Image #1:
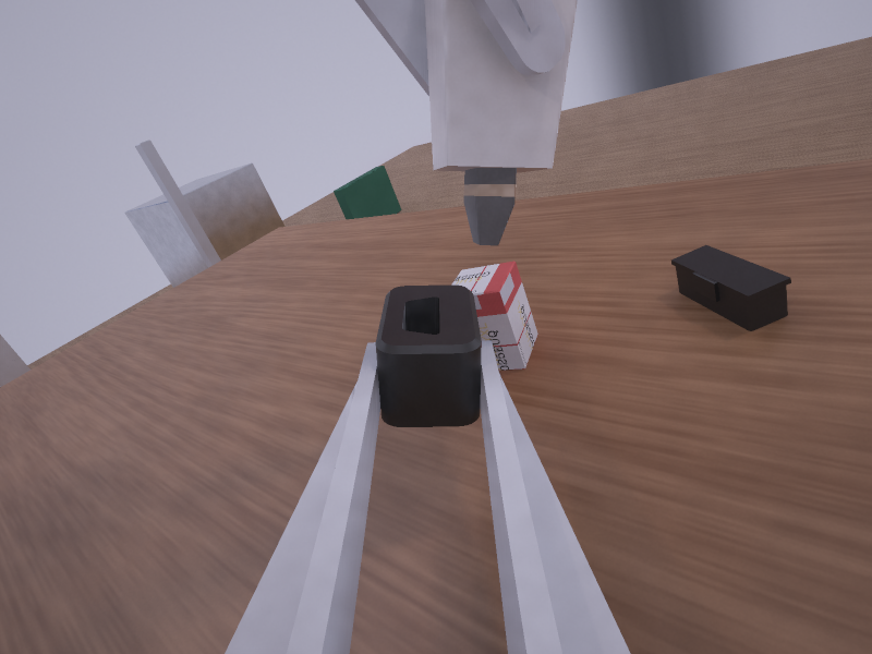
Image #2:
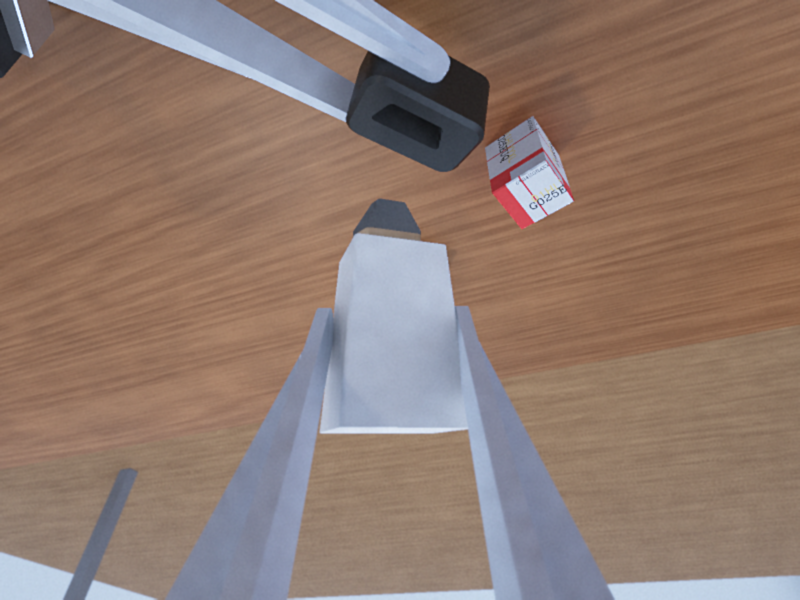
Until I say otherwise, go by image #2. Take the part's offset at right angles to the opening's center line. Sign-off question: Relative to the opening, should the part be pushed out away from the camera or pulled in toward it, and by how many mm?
In toward the camera, 17 mm
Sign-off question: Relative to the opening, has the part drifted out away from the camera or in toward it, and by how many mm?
Out away from the camera, 17 mm
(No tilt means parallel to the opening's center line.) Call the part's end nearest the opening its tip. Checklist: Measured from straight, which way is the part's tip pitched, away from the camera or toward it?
The tip is pitched 6° toward the camera.
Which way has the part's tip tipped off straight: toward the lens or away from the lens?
Toward the lens, by 6°.
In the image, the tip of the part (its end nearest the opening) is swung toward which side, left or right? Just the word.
left
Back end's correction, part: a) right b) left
b
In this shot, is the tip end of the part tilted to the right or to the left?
It's tilted to the left.
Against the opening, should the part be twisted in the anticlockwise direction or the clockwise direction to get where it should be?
clockwise
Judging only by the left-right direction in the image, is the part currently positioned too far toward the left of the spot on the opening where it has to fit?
Yes
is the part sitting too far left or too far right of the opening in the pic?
too far left
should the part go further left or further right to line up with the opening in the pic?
further right
